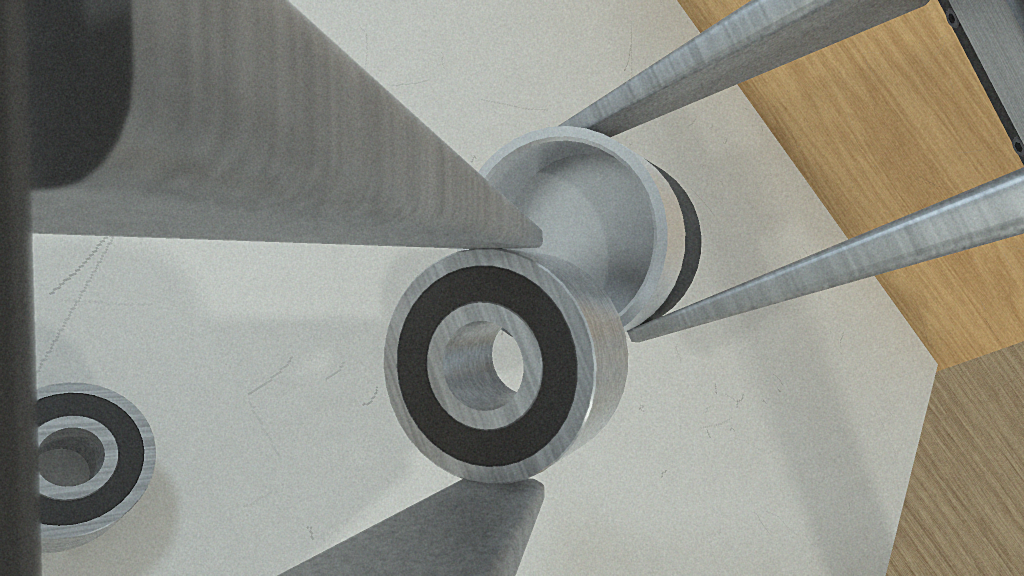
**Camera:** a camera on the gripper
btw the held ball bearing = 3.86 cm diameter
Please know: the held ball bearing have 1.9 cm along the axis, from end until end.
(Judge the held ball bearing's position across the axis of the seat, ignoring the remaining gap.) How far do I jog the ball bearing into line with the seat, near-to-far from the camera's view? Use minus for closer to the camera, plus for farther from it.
-4.5 mm

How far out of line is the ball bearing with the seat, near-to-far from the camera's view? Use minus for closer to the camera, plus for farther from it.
+4.5 mm

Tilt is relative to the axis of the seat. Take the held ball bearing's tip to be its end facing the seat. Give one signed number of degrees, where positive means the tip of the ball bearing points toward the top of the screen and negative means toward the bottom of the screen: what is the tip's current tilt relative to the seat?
-2

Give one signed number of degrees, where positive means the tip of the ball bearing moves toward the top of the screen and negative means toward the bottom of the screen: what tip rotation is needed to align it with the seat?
2

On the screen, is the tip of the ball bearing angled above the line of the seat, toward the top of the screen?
No

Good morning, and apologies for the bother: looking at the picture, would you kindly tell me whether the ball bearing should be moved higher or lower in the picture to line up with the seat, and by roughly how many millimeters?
Higher, by 21.8 mm
